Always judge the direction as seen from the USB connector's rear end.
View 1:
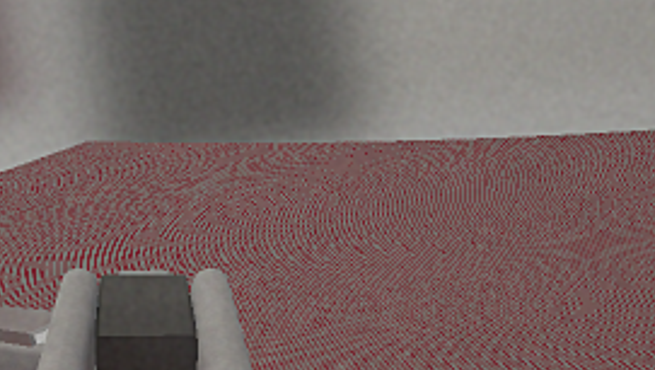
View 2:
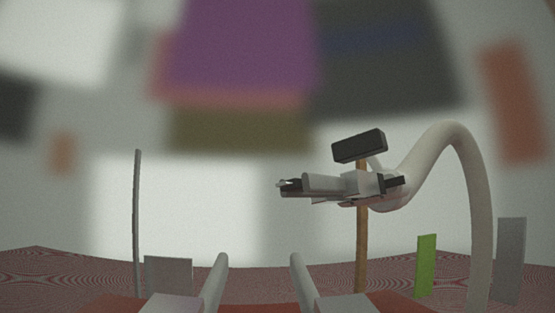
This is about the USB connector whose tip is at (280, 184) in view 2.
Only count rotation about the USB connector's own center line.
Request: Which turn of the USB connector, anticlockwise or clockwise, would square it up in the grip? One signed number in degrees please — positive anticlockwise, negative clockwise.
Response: 0.0
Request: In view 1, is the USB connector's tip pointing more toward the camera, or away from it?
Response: away
